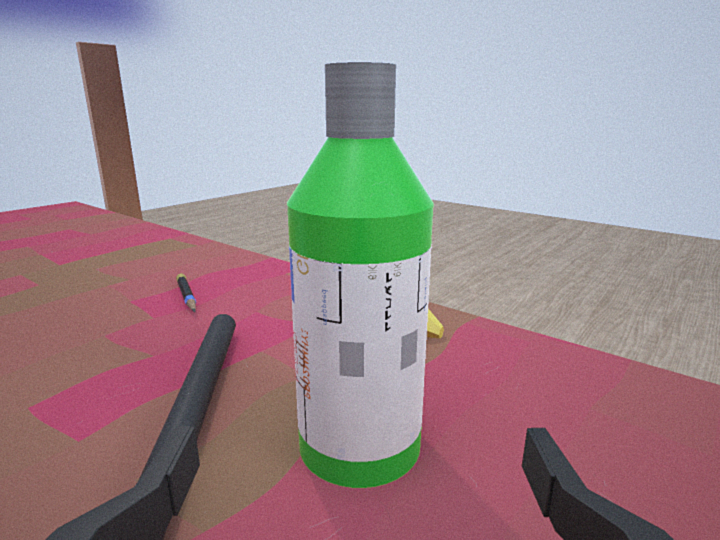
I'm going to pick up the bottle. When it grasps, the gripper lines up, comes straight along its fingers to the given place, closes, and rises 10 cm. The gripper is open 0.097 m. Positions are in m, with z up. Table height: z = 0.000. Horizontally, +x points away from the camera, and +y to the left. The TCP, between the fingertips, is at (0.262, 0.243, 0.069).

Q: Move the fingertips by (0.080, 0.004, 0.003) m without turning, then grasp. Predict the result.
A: It's held firmly, and lifts cleanly.

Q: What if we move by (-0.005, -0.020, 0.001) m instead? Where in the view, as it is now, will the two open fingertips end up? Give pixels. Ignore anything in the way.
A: (261, 455) and (600, 456)

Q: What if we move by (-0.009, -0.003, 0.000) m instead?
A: (195, 468) and (544, 469)

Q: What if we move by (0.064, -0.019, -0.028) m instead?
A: (292, 399) and (511, 400)

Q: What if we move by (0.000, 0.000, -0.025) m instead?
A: (206, 509) and (514, 510)
